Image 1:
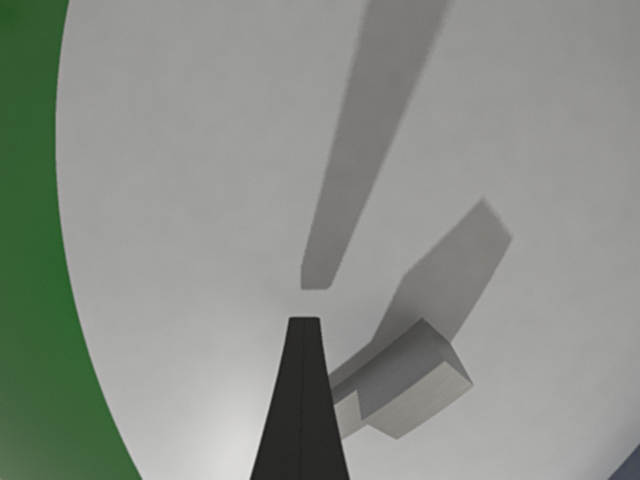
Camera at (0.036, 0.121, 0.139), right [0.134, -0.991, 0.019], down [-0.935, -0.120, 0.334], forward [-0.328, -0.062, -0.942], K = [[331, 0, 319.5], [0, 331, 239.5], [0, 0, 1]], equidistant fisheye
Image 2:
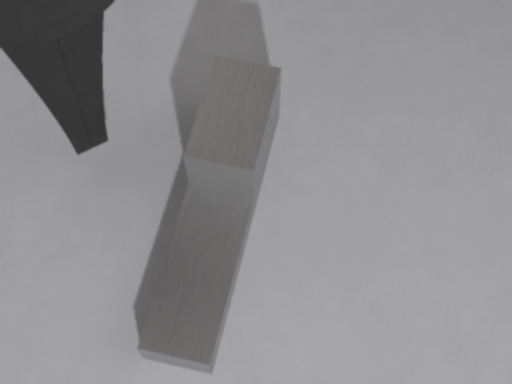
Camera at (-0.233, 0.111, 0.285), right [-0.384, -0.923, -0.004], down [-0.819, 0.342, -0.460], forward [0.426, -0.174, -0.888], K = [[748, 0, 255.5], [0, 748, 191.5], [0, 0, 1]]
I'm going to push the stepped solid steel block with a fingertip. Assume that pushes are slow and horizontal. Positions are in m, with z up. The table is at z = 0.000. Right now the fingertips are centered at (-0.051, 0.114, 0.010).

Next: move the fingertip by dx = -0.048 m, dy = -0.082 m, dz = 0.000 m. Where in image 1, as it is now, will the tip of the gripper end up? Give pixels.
(434, 398)

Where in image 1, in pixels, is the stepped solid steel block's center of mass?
(378, 397)

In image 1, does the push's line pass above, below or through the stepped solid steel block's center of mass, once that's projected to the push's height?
Above it

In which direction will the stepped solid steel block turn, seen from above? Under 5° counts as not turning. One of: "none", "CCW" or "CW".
CW

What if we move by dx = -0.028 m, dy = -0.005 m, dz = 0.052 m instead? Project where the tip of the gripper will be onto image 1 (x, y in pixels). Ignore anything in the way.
(306, 450)
